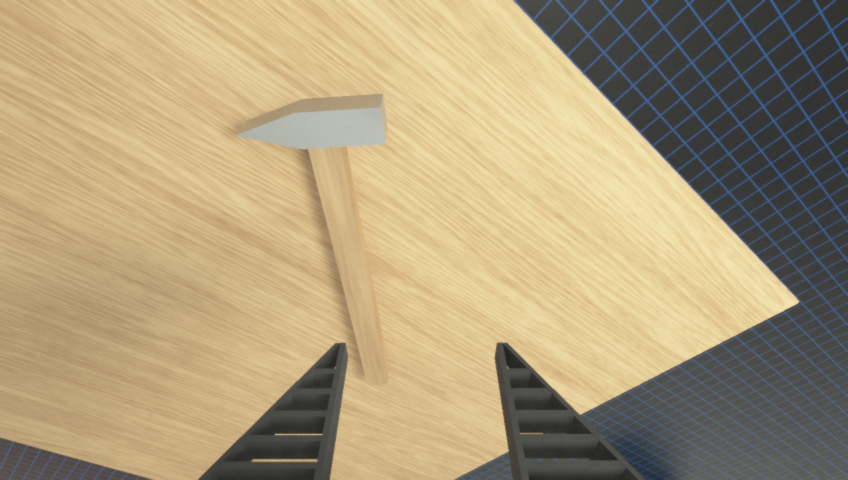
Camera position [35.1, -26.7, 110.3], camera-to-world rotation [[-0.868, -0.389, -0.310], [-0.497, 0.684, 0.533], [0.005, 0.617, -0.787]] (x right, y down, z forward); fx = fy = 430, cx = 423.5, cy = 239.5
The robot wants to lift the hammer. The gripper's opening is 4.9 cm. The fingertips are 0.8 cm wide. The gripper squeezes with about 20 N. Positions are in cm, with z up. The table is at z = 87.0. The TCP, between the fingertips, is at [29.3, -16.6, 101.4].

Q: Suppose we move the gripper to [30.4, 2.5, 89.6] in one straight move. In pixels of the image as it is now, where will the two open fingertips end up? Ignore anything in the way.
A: [255, 356] and [319, 355]

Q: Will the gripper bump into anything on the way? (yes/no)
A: no
